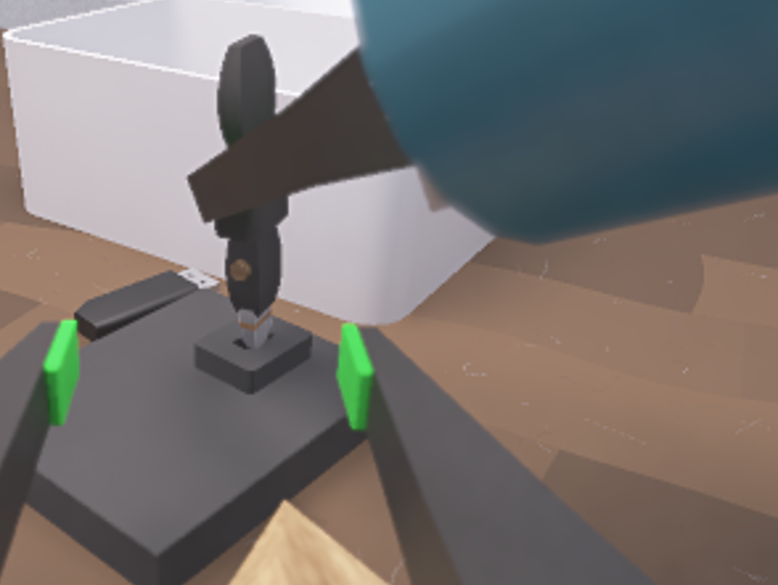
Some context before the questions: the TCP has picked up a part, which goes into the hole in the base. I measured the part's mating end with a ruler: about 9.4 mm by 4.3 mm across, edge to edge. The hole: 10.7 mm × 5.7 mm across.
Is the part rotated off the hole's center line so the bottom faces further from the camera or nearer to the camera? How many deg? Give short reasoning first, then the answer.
If it were straight, the part would be seen about 59° from end-on
It's seen about 57° from end-on
Its rear end leans 59 - 57 = 2° nearer to the camera, so its bottom points further from the camera
Answer: further, 2°
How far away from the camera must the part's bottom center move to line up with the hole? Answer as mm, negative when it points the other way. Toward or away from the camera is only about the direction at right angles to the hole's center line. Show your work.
Bottom at (257, 343), hole at (254, 338)
Gap along the axis ≈ 0.3 mm
Pushed straight in, it lands at (257, 344)
Its miss has a component of 6.4 px nearer to the camera
Scale that way ≈ 2.07 px/mm
Offset = 6.4 / 2.07 = 3.1 mm
Answer: 3.1
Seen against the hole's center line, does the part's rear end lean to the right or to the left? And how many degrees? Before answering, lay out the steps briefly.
Bottom at (257, 343)
50 mm back along its center line: (249, 145)
If it were straight, that would be at (263, 143)
The difference has a component of 14.2 px to the left
At about 4.68 px/mm, that's 14.2 / 4.68 = 3.0 mm
Its rear end leans asin(3.0 / 50) = 3° that way, so its bottom points to the right
Answer: left, 3°
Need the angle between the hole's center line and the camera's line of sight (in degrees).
59°
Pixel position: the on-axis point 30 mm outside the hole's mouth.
(257, 226)
